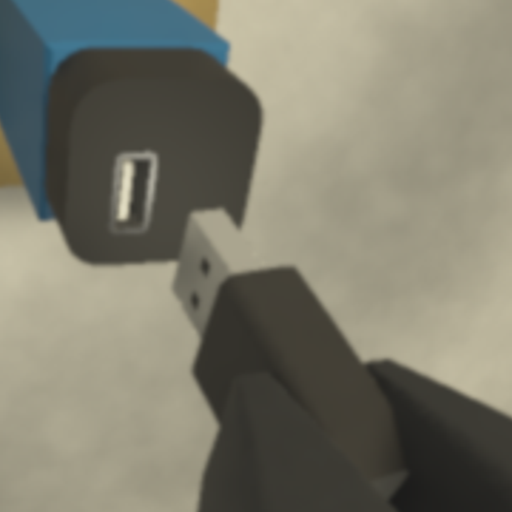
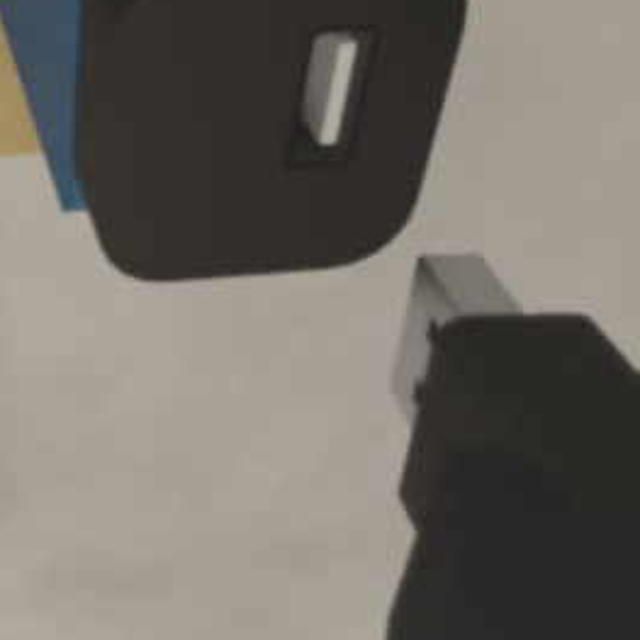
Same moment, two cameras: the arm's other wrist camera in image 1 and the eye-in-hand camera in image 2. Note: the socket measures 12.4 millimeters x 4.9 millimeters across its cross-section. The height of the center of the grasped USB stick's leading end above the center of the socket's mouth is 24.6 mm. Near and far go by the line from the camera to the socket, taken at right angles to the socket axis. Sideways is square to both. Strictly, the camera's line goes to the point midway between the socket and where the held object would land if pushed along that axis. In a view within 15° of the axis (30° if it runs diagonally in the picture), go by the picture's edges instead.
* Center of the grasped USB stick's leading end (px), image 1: x=195, y=249
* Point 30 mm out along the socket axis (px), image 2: x=480, y=296
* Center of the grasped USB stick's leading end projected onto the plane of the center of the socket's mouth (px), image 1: x=134, y=156
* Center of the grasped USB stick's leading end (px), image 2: x=432, y=323
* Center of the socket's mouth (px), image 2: x=330, y=99
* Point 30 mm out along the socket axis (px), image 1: x=205, y=319
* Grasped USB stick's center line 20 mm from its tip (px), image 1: x=274, y=374
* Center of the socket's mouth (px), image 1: x=132, y=194
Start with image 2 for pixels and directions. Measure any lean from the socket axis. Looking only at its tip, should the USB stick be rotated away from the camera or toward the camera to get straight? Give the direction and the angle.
Toward the camera, 9°
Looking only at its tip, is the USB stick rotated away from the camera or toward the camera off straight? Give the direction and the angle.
Away from the camera, 9°
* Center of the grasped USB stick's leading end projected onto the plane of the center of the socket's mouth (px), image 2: x=322, y=163
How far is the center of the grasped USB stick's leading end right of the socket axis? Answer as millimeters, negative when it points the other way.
-3.6
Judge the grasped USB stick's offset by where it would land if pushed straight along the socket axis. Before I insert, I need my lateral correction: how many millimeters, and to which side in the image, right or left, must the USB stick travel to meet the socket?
3.6 mm, right
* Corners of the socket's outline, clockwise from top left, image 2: x=315, y=35, x=373, y=30, x=344, y=159, x=291, y=164
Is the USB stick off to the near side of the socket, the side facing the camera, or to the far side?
far
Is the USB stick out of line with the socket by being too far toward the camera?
No
